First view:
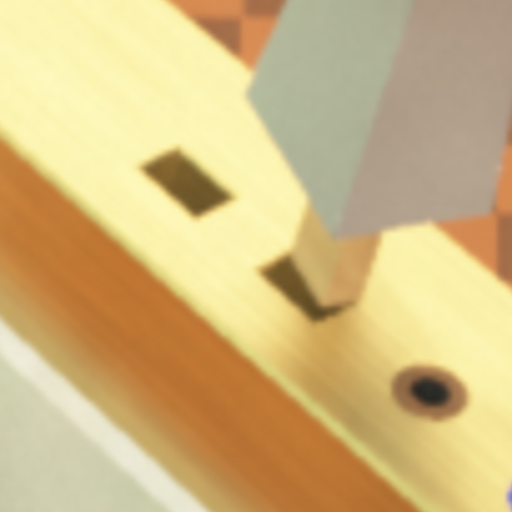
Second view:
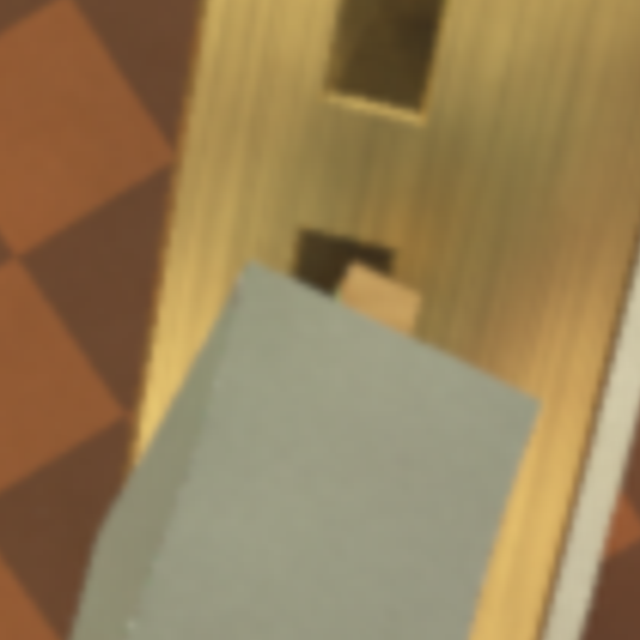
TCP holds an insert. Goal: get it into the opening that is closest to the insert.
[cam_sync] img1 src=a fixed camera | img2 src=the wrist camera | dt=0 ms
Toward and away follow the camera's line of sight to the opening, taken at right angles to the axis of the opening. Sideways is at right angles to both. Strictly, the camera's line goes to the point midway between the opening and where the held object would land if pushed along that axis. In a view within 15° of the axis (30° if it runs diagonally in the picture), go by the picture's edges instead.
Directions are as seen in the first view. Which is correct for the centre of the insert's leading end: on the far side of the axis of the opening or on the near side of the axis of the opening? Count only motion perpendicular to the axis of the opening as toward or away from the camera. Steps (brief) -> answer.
The first view: tip at [324, 278], opening at [306, 285]
The second view: tip at [361, 323], opening at [335, 304]
Let g be the gap along the axis, d the offset away from the first view's camera, and s the offset to the right in the first view
s ≈ 1.5 mm
In the first view it looks 1.0 mm out along the axis: 0.74 g + 0.67 d = 1.0
In the second view it looks 0.4 mm out along the axis: 0.46 g - 0.7 d + 0.56 s = 0.4
Solving: g = 0.5 mm, d = 1.0 mm
=> Far side
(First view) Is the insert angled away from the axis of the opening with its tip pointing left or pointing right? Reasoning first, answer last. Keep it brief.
Tip at [324, 278]
30 mm back along its center line: [405, 34]
If it were straight, that would be at [379, 27]
The difference has a component of 26.9 px right
At about 11.42 px/mm, that's 26.9 / 11.42 = 2.4 mm
Its rear end leans asin(2.4 / 30) = 5° that way, so its tip points left
=> Left
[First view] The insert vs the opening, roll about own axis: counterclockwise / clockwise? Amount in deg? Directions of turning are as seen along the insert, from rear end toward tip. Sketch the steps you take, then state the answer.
Across its tip, its midline runs from [305, 281] to [344, 274]
Matched to the opening, that would run from [308, 285] to [341, 270]
So it's rolled about 16° clockwise
=> Clockwise, 16 degrees
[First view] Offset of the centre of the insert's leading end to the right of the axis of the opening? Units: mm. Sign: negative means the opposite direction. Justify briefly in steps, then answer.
Tip at [324, 278], opening at [306, 285]
Gap along the axis ≈ 0.4 mm
Pushed straight in, it lands at [324, 281]
Its miss has a component of 16.3 px right
Scale that way ≈ 10.96 px/mm
Offset = 16.3 / 10.96 = 1.5 mm
=> 1.5
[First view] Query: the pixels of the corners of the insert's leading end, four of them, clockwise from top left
[288, 254], [328, 248], [361, 301], [321, 308]
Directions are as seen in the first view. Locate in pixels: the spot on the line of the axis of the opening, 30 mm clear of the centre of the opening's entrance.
[360, 34]
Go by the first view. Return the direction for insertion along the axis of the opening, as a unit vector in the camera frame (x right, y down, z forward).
[-0.15, 0.79, 0.60]
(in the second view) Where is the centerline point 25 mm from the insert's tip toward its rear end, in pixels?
[285, 574]
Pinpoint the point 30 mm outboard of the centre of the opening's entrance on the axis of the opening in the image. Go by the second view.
[208, 574]
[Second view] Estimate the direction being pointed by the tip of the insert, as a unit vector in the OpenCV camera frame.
[0.01, -0.48, 0.88]
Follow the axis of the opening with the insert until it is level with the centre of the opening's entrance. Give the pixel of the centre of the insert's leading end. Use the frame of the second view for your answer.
[362, 319]
